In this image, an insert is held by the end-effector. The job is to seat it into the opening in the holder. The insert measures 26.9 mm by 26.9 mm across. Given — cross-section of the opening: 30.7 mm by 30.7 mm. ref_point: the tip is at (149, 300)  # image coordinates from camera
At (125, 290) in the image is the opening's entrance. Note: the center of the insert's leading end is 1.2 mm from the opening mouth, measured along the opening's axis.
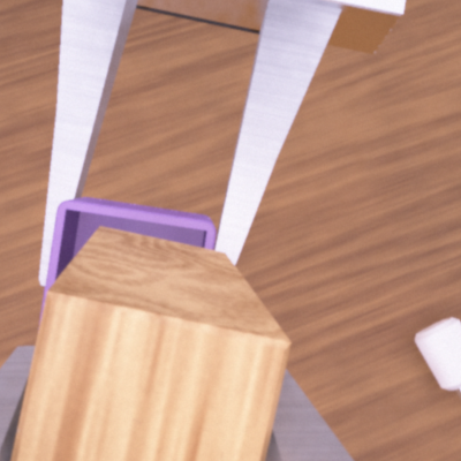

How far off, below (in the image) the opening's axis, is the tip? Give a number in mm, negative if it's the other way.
2
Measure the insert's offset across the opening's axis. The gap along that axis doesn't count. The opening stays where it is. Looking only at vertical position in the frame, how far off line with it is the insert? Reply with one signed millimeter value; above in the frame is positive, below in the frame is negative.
-2 mm
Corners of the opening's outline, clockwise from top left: (65, 208), (207, 230), (185, 372), (44, 349)
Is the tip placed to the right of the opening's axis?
Yes
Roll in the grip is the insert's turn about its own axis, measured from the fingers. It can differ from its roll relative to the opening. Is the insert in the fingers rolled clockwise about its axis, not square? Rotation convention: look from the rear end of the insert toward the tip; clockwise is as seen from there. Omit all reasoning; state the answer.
Yes
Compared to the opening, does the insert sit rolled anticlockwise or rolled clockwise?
Clockwise
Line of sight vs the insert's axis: 13 deg
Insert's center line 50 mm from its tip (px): (145, 386)
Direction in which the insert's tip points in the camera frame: [-0.02, -0.03, 1.00]
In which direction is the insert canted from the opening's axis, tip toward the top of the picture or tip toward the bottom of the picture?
Up
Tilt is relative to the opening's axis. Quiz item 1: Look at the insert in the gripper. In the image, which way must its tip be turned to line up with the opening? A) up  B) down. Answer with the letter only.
B
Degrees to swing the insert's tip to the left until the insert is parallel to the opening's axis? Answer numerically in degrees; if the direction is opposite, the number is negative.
-3
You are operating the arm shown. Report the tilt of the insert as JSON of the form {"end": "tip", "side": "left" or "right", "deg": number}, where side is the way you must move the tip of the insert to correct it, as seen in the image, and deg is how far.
{"end": "tip", "side": "right", "deg": 3}
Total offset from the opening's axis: 6 mm
